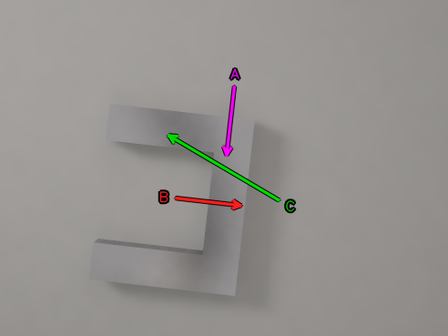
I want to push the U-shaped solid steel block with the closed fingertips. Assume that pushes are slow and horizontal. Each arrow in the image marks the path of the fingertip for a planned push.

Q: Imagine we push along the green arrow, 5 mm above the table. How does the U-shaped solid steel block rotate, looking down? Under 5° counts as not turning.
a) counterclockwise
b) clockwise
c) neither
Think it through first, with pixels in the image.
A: The push goes from (278, 200) to (169, 135).
In the image, it goes mostly left.
The center of mass is at (186, 199).
The push's line passes above the center of mass.
Pushing left, above the center of mass, turns it counterclockwise.
Answer: a
